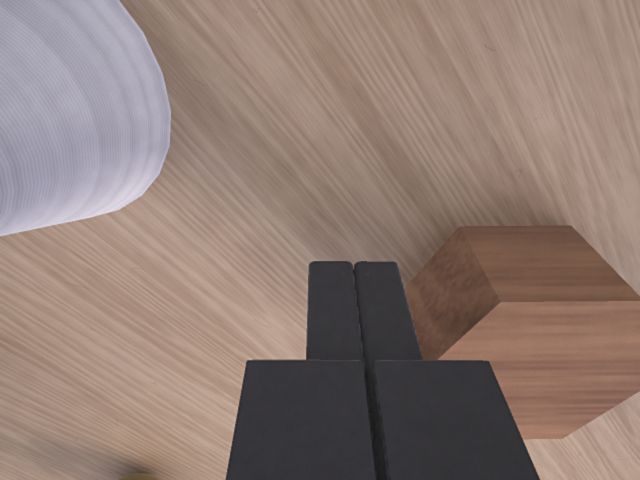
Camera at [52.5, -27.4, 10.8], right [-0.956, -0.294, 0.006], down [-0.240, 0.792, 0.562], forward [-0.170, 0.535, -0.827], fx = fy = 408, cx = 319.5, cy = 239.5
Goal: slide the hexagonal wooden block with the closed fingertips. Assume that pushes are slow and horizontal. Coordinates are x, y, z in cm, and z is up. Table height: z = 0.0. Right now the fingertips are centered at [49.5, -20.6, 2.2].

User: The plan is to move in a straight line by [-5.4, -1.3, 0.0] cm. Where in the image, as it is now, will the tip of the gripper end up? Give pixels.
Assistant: [544, 293]

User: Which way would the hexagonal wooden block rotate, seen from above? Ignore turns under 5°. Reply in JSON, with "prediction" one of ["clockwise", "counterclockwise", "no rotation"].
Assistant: {"prediction": "clockwise"}

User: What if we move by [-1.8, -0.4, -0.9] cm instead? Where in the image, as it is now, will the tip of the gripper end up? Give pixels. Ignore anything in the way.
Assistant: [410, 269]

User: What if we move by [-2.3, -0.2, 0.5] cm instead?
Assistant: [432, 308]
